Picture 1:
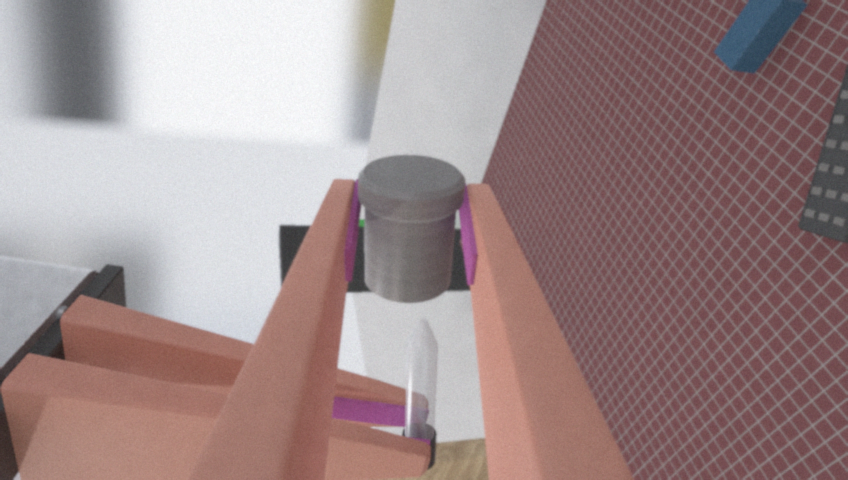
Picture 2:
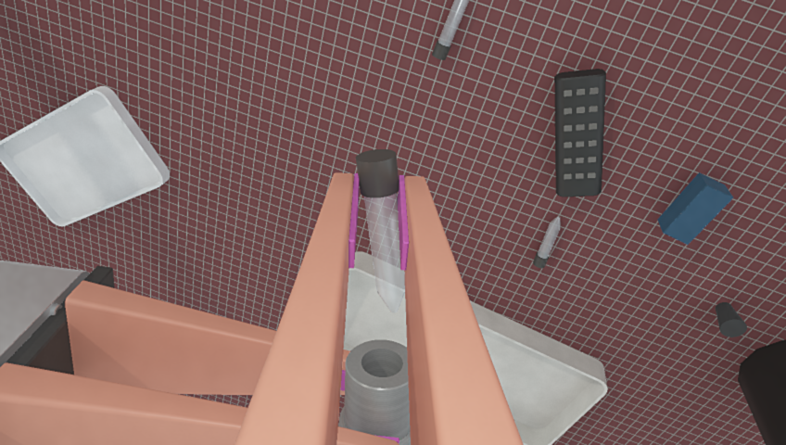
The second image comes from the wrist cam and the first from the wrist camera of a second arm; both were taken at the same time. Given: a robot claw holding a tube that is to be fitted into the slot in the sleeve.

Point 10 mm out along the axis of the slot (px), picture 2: [383, 335]
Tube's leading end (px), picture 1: [423, 320]
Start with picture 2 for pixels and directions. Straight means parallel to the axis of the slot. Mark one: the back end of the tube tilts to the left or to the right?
left
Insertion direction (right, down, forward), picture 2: [-0.06, 0.90, 0.44]
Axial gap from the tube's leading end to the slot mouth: 0.0151 m
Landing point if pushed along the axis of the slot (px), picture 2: [391, 351]
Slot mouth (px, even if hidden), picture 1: [407, 279]
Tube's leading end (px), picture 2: [394, 310]
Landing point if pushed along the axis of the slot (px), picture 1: [426, 273]
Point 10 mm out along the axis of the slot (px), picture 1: [406, 311]
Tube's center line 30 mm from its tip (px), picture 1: [420, 412]
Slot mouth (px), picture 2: [382, 362]
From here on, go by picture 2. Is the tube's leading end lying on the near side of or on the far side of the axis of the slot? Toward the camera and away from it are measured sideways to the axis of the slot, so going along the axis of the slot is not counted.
Far side
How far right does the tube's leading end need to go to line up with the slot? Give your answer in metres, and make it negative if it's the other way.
-0.0025
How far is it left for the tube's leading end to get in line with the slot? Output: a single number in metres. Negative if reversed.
+0.0025
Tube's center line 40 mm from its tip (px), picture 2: [378, 181]
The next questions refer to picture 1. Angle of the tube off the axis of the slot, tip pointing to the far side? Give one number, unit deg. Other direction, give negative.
+9
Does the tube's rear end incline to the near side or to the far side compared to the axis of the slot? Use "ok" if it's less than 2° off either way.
Near side
